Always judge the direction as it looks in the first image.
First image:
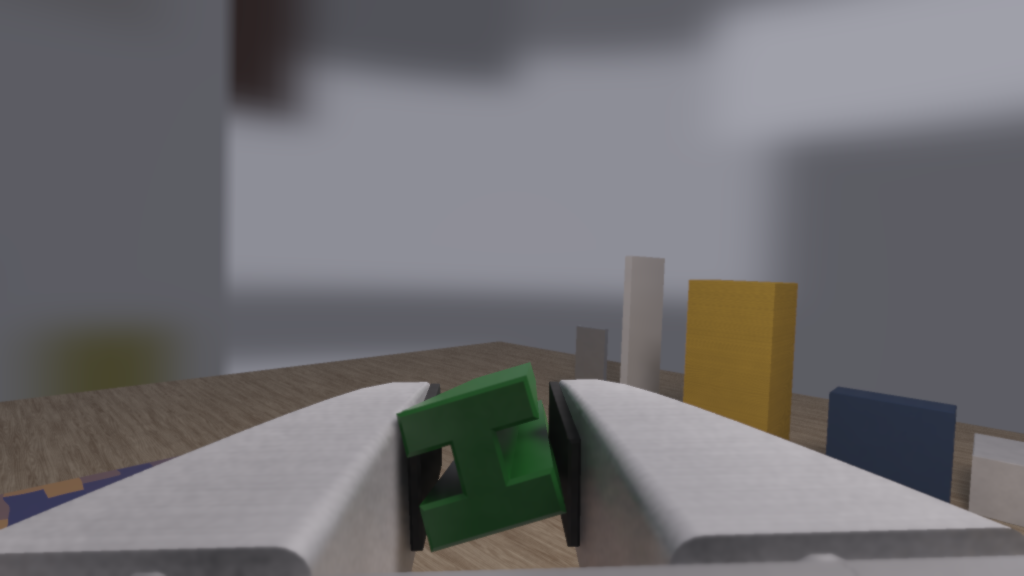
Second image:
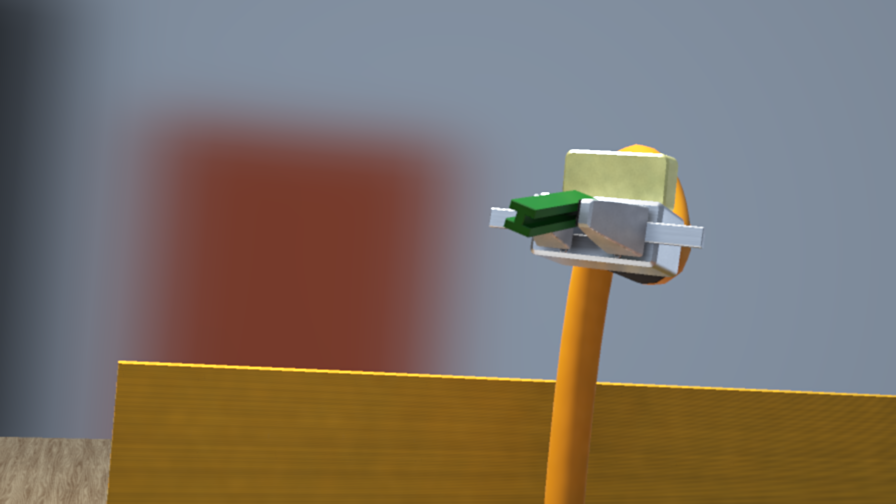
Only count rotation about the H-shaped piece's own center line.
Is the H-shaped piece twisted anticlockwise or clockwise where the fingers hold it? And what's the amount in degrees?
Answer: anticlockwise, 15°
